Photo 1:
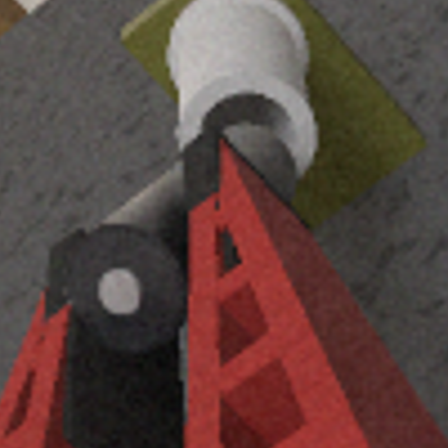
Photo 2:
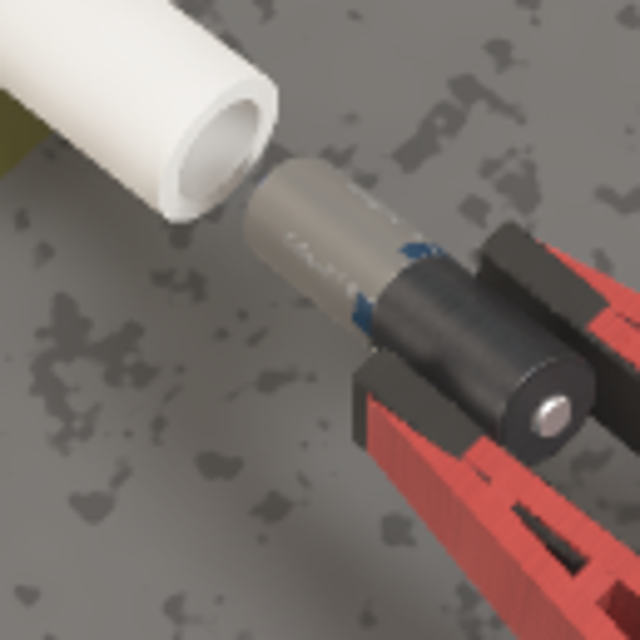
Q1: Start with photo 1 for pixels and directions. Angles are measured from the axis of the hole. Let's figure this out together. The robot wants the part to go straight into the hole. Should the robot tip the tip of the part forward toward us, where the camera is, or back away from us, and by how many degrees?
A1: Forward toward us, 12 degrees.
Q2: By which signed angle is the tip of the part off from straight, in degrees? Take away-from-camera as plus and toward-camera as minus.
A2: +12°
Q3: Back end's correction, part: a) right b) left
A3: a
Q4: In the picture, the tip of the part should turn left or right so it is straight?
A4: left
